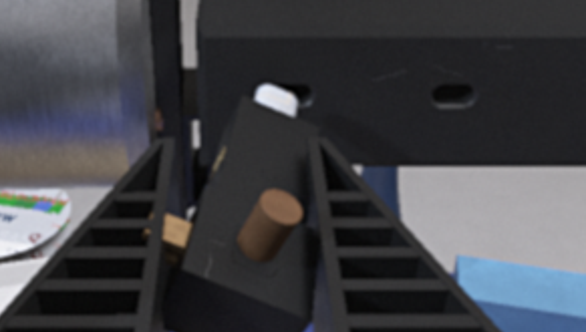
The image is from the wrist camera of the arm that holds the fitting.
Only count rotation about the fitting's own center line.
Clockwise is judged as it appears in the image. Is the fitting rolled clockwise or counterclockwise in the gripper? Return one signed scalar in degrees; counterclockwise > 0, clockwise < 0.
-22
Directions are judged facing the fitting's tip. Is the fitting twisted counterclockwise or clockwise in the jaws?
Counterclockwise
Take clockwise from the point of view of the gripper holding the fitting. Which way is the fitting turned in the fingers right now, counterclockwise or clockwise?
Clockwise
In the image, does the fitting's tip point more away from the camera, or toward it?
Away
